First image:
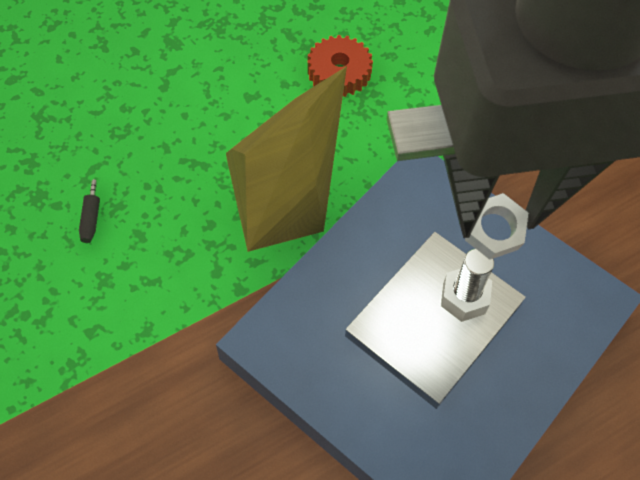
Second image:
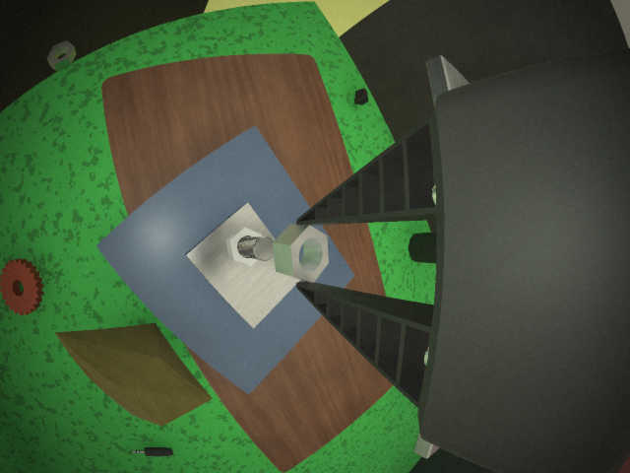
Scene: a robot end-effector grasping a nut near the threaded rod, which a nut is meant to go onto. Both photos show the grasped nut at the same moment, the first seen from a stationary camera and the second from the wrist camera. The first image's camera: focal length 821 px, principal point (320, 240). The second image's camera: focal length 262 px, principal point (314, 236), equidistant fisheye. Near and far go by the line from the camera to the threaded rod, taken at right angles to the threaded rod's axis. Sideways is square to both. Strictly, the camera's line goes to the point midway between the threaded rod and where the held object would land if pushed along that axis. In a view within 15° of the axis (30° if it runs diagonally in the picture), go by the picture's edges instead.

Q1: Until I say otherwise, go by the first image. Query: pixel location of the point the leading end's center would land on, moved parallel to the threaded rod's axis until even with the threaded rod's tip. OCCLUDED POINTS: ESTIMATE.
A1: (480, 263)

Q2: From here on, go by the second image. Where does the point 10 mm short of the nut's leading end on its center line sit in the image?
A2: (306, 254)

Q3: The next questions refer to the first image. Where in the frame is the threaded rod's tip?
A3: (479, 261)

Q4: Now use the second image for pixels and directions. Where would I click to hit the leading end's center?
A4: (292, 251)

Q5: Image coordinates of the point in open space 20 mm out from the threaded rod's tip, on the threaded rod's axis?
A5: (278, 250)

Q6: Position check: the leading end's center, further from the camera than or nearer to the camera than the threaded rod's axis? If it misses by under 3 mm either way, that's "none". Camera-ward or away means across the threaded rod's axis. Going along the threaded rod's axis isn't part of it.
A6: none

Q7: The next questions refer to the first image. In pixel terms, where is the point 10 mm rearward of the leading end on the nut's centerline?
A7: (497, 225)

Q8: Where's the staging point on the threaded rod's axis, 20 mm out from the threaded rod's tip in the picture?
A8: (487, 242)

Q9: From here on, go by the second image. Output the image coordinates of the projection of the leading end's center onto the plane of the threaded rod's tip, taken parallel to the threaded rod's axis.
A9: (266, 248)

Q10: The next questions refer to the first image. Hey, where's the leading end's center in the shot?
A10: (493, 230)

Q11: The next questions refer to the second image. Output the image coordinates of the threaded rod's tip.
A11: (265, 248)

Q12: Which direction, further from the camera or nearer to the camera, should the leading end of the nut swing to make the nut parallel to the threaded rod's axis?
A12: further

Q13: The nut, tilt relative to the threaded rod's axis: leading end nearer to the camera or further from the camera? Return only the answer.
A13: nearer

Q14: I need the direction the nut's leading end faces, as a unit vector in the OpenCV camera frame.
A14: [-0.74, -0.07, 0.67]
